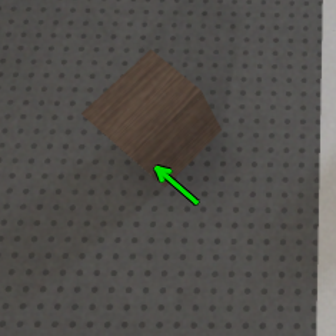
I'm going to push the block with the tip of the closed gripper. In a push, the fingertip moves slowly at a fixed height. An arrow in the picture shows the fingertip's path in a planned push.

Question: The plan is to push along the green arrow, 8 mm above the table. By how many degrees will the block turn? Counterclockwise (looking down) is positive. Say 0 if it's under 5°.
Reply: -17
